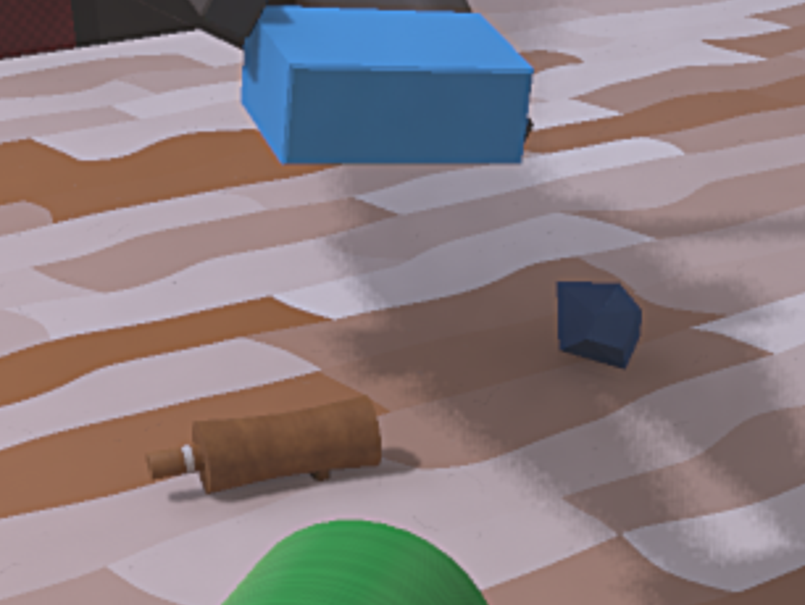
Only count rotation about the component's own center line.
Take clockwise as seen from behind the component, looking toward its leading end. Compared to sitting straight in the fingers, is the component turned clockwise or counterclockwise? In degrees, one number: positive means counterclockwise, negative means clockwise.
-24.0
